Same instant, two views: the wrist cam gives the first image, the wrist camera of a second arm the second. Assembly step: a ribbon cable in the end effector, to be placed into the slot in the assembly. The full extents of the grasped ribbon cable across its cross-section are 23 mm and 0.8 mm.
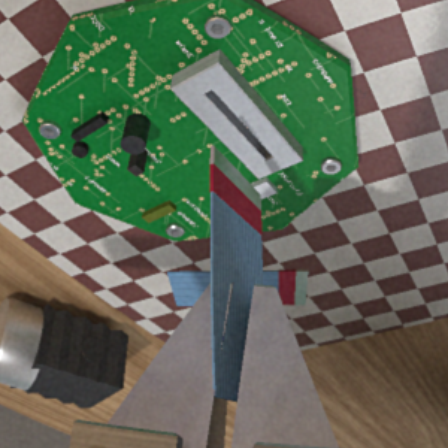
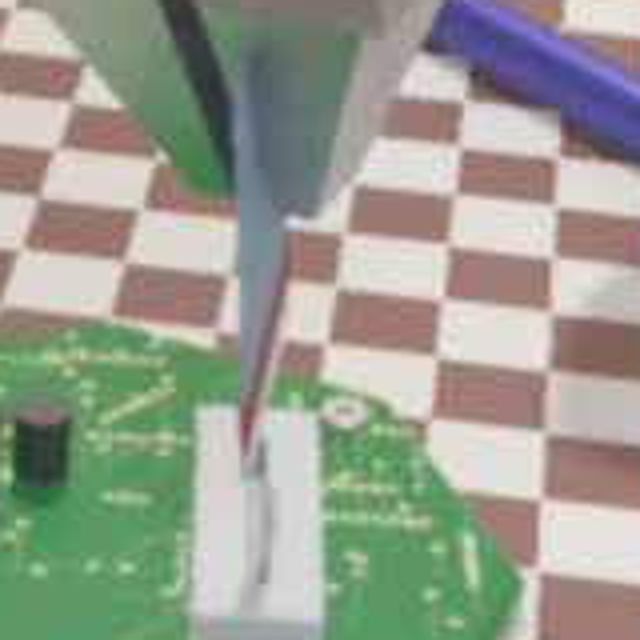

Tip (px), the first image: [237, 172]
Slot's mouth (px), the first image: [240, 127]
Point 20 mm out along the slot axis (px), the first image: [236, 195]
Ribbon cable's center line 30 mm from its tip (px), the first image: [240, 311]
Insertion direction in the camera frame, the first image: [-0.06, -0.85, 0.53]
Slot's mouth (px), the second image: [257, 505]
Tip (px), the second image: [265, 394]
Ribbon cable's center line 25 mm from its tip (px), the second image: [263, 196]
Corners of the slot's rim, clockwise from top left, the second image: [247, 434], [267, 435], [268, 581], [247, 580]
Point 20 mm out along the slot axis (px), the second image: [273, 334]
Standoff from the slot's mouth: 13.3 mm
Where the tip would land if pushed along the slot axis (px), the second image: [255, 506]
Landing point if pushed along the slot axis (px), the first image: [239, 128]

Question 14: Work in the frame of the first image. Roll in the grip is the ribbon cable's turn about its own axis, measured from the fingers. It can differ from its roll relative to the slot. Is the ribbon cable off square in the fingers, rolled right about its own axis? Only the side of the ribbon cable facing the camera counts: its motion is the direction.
No

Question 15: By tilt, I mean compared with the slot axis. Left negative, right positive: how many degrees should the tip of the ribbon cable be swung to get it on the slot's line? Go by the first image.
3°

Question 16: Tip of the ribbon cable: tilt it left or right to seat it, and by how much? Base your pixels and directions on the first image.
Right by 3°

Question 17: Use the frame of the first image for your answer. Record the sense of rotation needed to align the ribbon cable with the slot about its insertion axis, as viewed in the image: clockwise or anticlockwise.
anticlockwise

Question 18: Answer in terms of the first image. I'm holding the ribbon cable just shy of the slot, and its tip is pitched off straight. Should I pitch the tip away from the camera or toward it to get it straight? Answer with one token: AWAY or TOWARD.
AWAY
